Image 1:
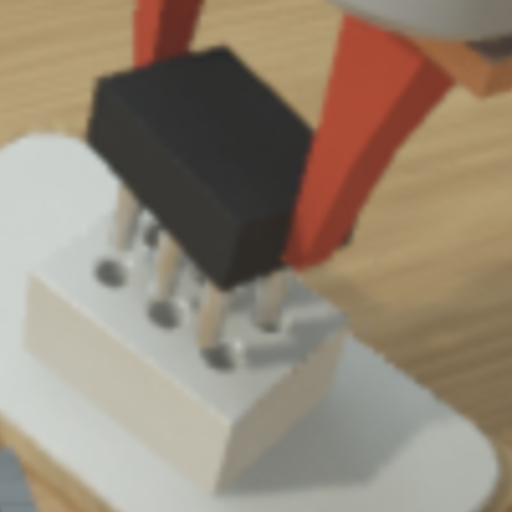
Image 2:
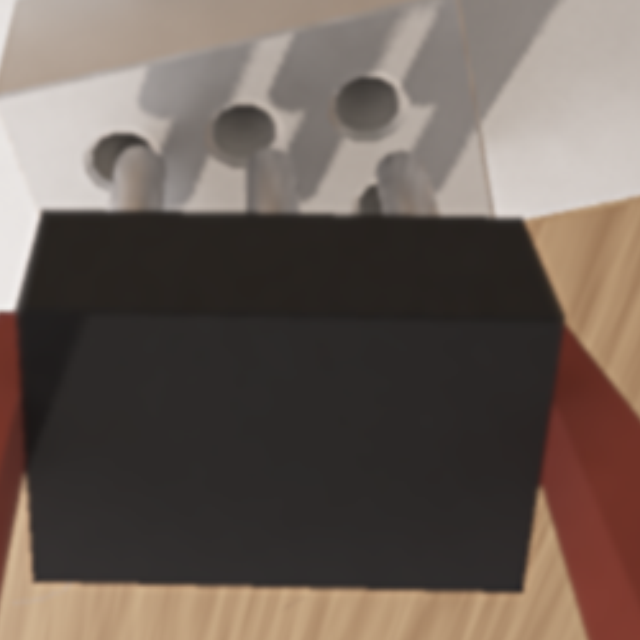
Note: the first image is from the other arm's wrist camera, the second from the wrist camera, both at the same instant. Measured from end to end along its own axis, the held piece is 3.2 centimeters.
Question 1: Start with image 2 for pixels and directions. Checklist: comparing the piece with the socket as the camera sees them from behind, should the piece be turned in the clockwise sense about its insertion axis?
No

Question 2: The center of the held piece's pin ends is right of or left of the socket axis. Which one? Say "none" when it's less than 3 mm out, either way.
none

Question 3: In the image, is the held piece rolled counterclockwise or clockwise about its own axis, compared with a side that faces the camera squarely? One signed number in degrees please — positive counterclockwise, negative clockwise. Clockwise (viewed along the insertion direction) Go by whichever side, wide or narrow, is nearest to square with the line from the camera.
-5

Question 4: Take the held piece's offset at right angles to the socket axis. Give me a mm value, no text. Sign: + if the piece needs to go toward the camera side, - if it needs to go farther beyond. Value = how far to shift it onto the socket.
1.3

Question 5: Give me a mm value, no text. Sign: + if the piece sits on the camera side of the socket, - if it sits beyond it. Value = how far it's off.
-1.3

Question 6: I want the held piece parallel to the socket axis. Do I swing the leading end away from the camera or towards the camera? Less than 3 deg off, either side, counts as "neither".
Towards

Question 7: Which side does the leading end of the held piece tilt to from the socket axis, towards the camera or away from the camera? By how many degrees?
6 deg away

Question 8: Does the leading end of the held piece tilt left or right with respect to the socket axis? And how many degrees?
1 deg right
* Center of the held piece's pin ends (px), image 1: (192, 278)
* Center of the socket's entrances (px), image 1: (191, 293)
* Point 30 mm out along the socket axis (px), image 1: (218, 164)
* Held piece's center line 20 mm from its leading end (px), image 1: (216, 185)
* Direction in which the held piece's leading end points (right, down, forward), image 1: [-0.14, 0.70, 0.70]
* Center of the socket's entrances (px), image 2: (258, 185)
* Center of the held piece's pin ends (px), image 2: (268, 226)
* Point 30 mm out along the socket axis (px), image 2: (282, 411)
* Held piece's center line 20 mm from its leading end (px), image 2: (276, 358)
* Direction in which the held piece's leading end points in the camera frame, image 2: [0.02, -0.40, 0.91]
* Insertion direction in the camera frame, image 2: [-0.01, -0.49, 0.87]
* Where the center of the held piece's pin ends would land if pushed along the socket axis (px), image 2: (264, 195)
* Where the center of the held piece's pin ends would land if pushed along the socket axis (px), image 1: (188, 298)
